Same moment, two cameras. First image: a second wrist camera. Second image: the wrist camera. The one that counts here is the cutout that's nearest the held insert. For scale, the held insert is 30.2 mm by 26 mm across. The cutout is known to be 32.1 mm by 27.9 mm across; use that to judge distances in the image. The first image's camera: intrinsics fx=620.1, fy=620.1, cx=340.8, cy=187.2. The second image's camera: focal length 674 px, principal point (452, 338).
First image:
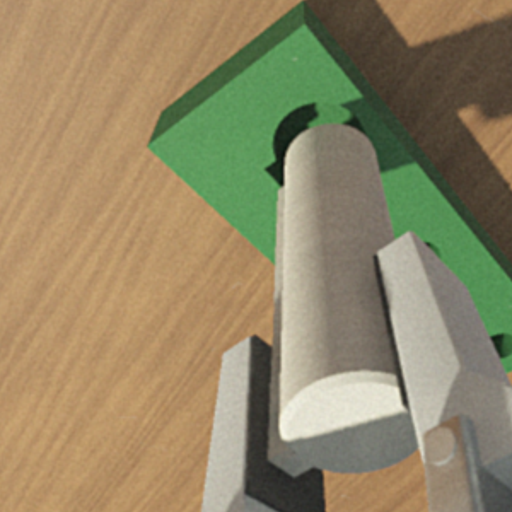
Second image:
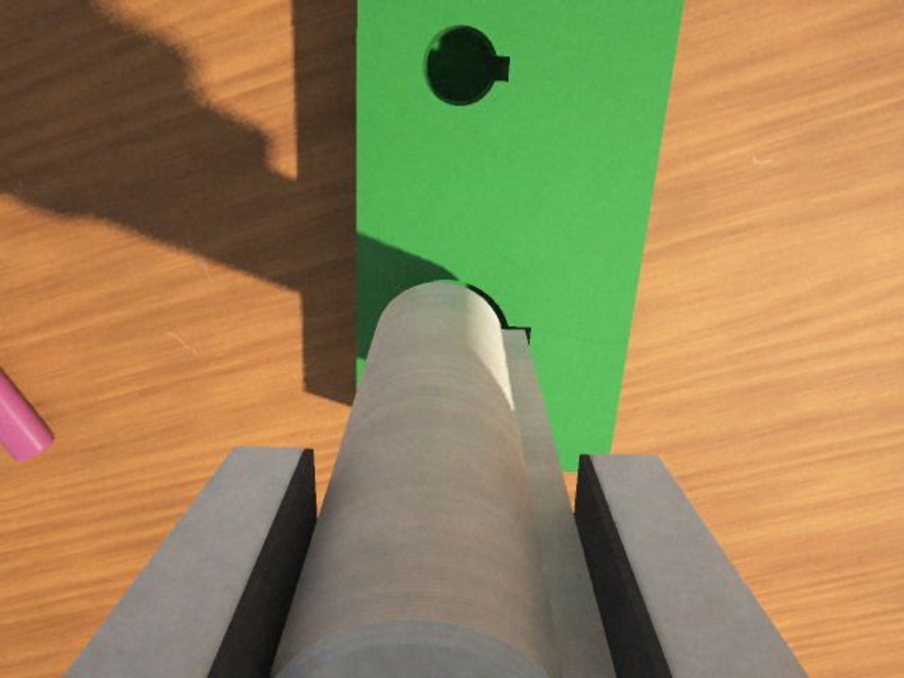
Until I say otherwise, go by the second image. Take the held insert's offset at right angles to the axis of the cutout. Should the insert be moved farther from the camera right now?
Yes
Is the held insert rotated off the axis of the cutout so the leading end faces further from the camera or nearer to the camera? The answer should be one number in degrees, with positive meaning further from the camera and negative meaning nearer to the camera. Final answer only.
0
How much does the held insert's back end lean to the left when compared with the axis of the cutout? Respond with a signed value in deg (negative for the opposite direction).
0
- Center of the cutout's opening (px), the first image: (319, 145)
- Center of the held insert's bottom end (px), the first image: (330, 162)
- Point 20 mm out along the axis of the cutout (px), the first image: (322, 181)
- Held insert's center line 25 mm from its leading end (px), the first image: (336, 211)
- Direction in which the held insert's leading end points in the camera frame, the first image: [-0.07, -0.53, 0.84]
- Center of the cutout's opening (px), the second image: (445, 341)
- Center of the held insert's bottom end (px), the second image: (439, 341)
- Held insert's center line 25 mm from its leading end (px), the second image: (435, 396)
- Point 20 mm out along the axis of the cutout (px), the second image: (444, 381)
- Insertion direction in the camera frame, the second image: [0.01, -0.37, 0.93]
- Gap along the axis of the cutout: 7.4 mm
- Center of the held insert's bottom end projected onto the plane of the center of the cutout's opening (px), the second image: (439, 328)
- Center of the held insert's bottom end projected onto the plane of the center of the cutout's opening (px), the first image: (329, 150)
